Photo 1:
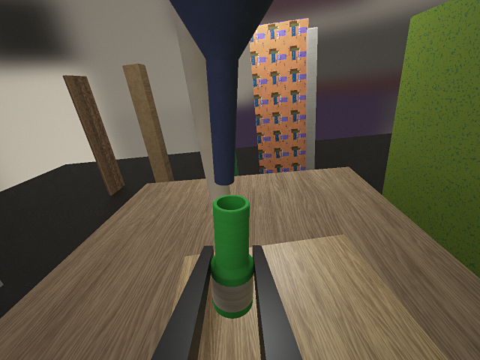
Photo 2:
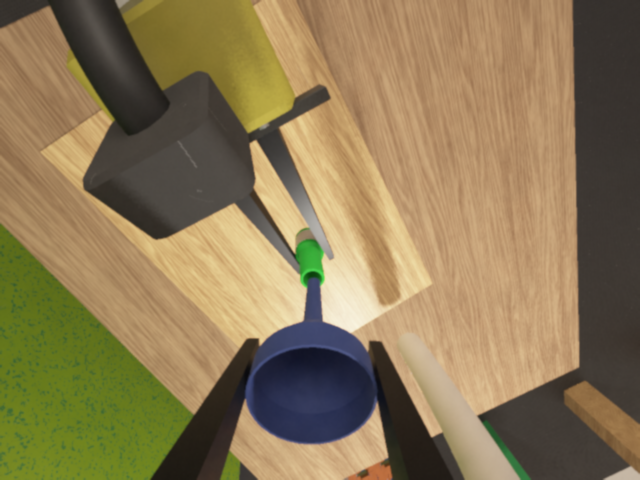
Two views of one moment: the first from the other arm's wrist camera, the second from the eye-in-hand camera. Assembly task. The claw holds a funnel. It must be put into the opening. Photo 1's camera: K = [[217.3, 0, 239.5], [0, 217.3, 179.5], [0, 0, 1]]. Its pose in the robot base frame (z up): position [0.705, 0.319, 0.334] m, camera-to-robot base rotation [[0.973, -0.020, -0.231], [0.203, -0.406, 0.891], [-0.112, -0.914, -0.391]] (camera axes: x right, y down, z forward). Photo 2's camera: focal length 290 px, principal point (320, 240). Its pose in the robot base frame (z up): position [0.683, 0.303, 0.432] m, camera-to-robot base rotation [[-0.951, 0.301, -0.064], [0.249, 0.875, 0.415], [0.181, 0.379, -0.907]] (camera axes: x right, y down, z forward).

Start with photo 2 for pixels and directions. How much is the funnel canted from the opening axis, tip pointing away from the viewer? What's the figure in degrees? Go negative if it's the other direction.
6

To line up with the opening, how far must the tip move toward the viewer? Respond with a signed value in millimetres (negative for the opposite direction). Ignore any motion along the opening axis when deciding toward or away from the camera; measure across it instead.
-4.4
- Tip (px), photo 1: (224, 180)
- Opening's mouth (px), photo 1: (231, 202)
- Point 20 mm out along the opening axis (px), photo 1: (230, 150)
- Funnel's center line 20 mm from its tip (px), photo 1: (223, 120)
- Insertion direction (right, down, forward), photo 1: [0.00, 0.92, 0.39]
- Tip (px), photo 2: (313, 283)
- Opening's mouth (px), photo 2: (312, 279)
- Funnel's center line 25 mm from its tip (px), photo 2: (313, 311)
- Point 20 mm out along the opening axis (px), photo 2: (315, 302)
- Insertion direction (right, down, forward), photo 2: [-0.08, -0.43, 0.90]
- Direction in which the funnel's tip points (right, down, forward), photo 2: [-0.01, -0.34, 0.94]
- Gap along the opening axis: 10.6 mm
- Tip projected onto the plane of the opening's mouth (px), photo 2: (312, 272)
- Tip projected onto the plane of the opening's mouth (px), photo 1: (225, 207)
